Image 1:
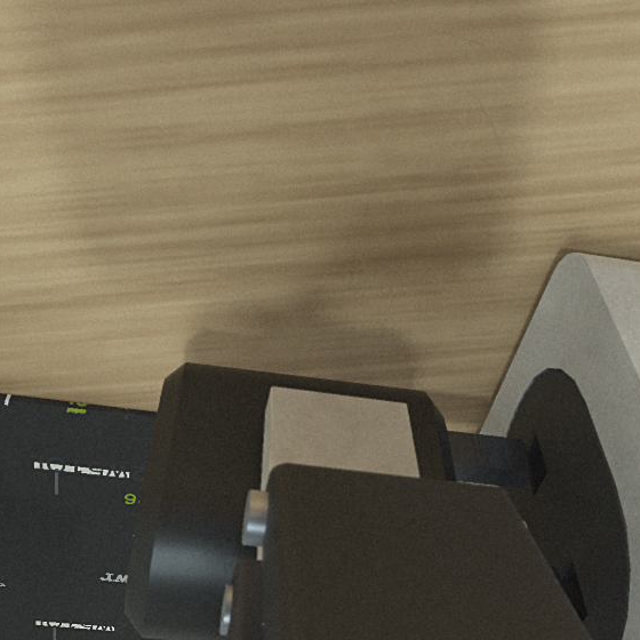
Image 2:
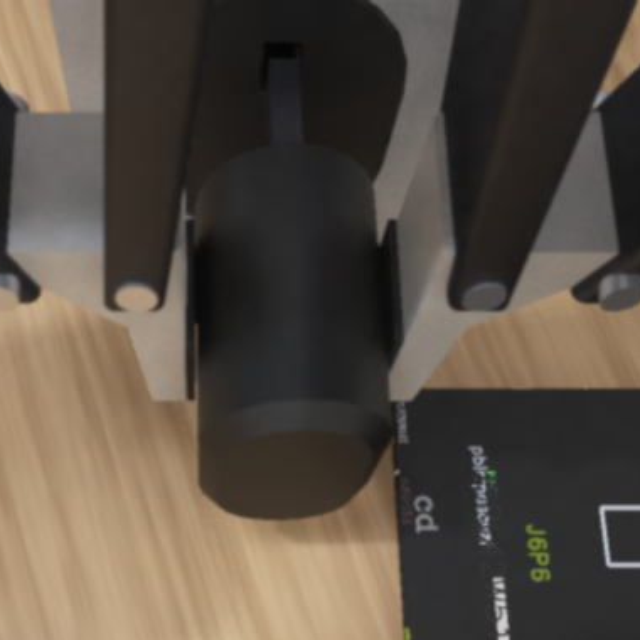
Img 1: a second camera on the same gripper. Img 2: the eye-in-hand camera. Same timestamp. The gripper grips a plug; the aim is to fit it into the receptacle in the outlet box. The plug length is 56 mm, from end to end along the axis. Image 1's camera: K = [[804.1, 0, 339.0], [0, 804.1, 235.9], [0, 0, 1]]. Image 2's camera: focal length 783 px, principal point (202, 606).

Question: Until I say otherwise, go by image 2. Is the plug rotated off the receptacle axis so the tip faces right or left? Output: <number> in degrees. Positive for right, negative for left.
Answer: 0.0

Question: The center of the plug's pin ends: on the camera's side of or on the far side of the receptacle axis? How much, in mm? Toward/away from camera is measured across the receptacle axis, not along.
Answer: 0 mm

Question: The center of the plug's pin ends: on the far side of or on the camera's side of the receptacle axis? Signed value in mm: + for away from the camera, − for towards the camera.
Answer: 0

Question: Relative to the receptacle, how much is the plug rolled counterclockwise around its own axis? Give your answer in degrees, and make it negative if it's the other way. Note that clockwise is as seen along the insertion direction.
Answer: 0.0
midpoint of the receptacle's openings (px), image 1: (551, 524)
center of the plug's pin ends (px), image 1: (541, 525)
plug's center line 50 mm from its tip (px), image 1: (194, 491)
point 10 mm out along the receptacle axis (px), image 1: (485, 518)
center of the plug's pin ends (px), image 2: (274, 139)
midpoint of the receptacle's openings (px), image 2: (273, 132)
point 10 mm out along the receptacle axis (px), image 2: (276, 187)
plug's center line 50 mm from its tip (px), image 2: (287, 439)
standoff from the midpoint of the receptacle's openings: 2 mm
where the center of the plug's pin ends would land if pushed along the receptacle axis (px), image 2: (274, 130)
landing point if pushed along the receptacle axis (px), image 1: (551, 526)
